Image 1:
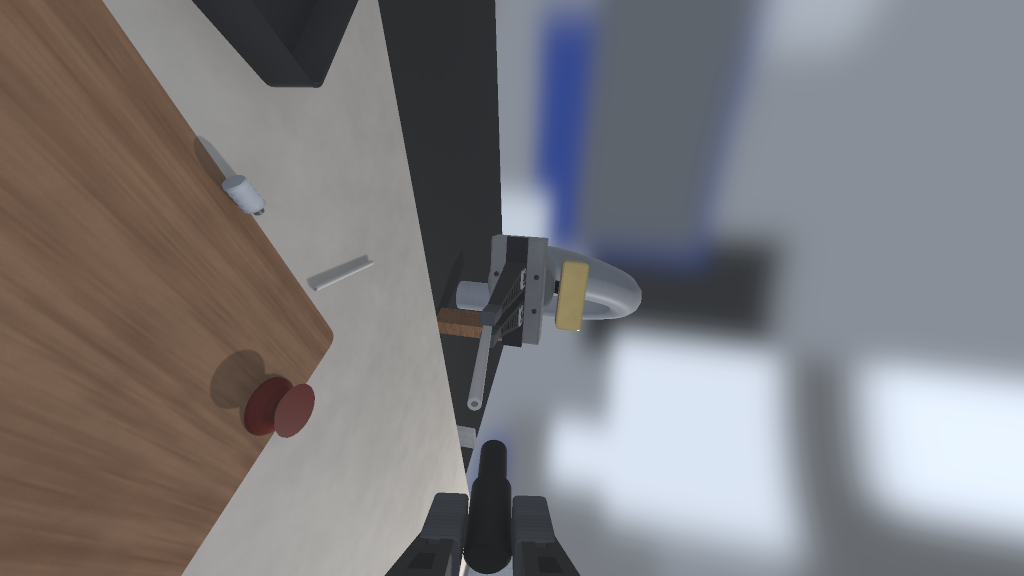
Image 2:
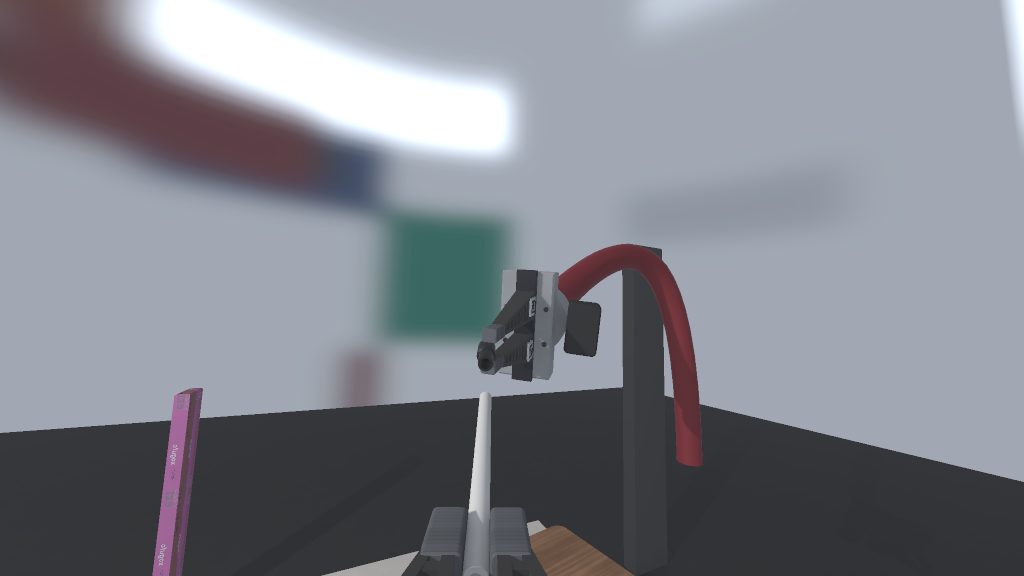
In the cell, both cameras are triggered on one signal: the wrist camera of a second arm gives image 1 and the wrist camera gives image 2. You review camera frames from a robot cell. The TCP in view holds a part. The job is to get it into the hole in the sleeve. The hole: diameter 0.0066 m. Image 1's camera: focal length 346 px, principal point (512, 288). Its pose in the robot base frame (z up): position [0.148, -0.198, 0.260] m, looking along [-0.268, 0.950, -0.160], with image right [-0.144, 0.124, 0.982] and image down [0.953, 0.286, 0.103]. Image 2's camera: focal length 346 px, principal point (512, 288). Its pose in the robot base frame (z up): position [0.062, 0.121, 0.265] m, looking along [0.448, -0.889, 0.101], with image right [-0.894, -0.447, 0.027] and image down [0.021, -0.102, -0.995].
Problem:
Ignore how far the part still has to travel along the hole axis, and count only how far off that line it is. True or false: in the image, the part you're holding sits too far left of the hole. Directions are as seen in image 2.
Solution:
False
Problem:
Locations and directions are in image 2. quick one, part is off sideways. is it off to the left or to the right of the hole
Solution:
to the right
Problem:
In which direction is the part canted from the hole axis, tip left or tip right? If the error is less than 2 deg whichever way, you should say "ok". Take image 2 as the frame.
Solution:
ok
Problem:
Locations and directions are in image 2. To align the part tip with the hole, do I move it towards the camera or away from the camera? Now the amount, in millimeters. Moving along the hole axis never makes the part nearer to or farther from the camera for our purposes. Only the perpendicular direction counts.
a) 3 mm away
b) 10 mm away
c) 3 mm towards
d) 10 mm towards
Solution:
d
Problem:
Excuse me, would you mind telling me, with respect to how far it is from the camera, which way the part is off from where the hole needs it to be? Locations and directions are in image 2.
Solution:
Too far from the camera
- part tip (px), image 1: (474, 404)
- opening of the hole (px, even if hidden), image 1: (493, 451)
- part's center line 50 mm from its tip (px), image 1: (482, 354)
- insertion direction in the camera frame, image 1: [0.01, 0.24, -0.97]
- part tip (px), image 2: (485, 397)
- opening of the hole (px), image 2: (485, 363)
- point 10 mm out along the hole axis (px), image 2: (485, 369)
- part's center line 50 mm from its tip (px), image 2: (482, 449)
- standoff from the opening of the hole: 27 mm
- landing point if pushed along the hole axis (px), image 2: (486, 379)
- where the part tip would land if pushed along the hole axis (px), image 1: (467, 447)
